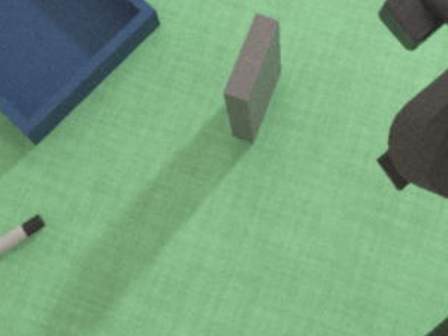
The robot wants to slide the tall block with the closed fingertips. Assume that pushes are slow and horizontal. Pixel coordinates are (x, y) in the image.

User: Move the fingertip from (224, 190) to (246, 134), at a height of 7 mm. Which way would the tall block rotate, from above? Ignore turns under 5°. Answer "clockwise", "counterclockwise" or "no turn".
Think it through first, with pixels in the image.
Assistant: In the image, it goes mostly up.
The center of mass is at (254, 81). Projected to the push's height, it's at (257, 101).
The push's line passes through the center of mass.
Pushing up, through the center of mass, slides it with almost no turn.
Answer: no turn
